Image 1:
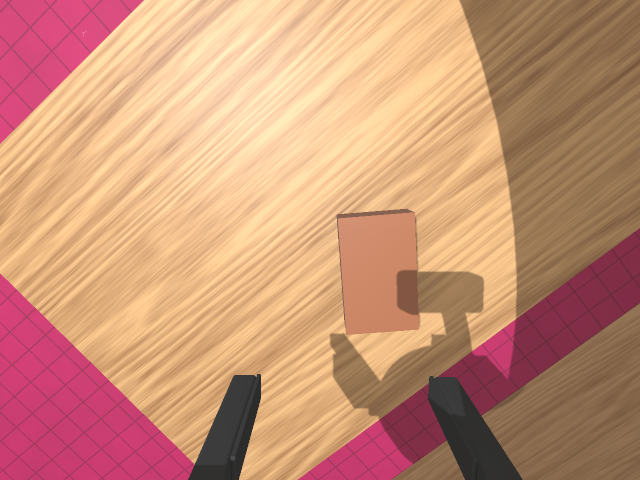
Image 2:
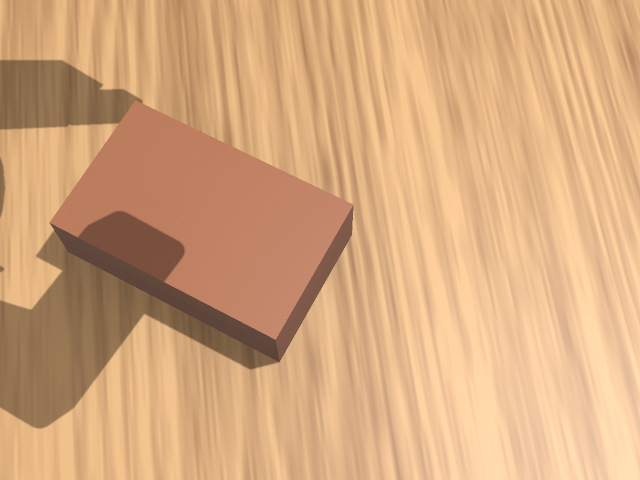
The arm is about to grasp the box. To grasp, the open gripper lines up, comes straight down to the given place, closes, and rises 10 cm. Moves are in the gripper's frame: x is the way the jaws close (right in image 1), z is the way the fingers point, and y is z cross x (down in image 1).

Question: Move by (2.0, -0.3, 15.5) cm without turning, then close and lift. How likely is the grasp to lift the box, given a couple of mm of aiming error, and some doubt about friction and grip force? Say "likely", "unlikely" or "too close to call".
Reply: unlikely

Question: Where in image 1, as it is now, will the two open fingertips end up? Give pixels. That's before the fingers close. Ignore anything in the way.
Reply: (317, 272) and (399, 272)

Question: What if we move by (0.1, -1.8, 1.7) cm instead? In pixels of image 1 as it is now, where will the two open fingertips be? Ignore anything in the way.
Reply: (267, 323) and (421, 324)

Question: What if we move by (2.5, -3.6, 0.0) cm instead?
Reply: (328, 295) and (503, 296)

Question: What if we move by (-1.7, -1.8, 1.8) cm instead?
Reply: (227, 321) and (378, 322)

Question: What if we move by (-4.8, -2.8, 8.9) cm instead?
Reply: (204, 259) and (310, 260)

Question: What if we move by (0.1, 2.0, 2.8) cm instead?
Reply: (273, 391) and (411, 393)

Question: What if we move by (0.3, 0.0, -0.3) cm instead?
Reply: (267, 389) and (437, 391)

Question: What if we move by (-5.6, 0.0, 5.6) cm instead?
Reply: (172, 325) and (293, 326)

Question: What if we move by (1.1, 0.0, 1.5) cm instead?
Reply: (293, 366) and (445, 368)
